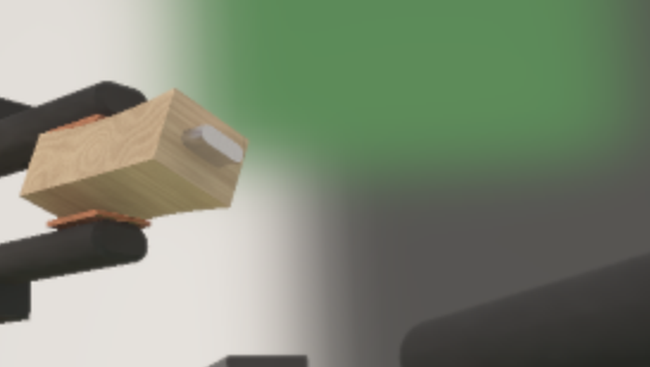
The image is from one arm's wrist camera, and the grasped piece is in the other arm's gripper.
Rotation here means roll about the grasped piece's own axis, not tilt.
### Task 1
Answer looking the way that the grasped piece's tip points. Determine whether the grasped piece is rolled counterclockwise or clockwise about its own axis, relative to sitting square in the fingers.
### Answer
Counterclockwise

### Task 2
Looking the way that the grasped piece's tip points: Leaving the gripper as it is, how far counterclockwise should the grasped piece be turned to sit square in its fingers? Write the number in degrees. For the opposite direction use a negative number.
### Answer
-18
